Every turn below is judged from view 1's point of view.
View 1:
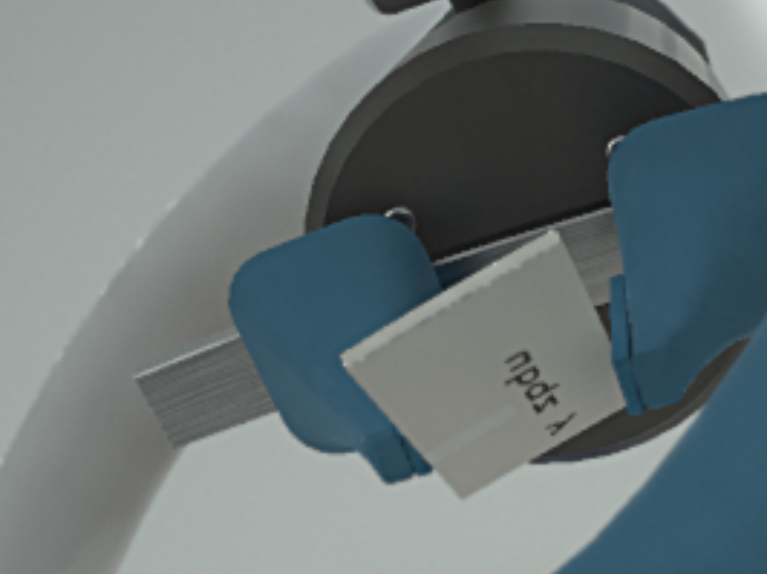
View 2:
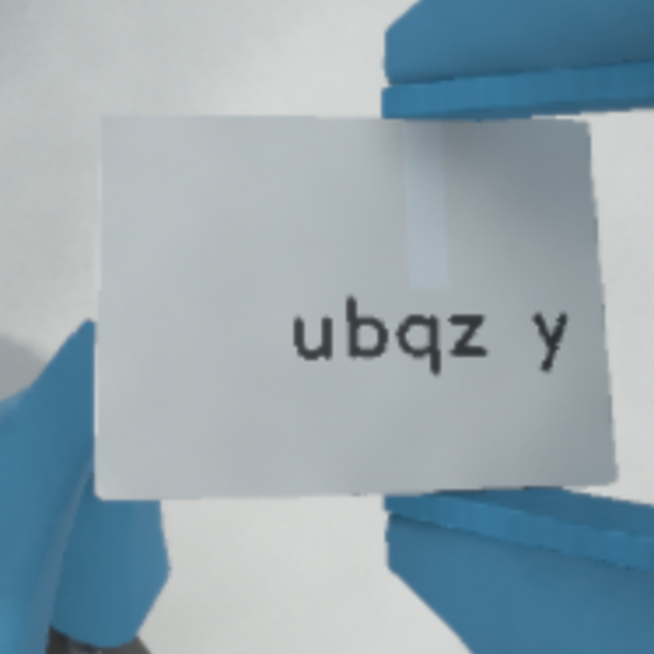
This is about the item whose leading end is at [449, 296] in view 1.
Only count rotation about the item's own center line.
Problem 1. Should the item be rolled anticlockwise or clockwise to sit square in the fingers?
clockwise
